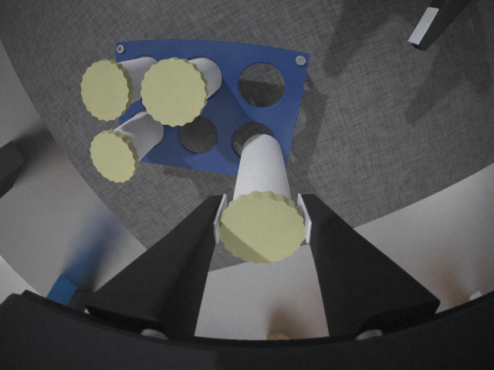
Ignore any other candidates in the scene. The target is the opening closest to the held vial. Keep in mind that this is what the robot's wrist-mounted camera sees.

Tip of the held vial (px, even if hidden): (261, 152)
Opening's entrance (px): (253, 143)
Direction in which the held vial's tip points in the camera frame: [0.05, -0.49, 0.87]
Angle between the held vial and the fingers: 9.4°
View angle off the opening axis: 23.4°
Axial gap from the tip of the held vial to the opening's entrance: 0.20 cm
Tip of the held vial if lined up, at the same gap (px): (253, 144)
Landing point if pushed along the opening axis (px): (261, 150)
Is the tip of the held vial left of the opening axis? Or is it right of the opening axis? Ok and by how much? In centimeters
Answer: 0.69 cm right
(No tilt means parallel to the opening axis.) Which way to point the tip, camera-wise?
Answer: Toward the camera.
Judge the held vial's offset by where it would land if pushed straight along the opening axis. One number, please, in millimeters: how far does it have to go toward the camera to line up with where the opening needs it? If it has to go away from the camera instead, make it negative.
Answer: +5.2 mm
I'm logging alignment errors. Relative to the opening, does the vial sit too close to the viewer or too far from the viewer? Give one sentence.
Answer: It sits too far from the viewer.
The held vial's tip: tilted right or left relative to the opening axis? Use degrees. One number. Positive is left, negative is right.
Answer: 1.9
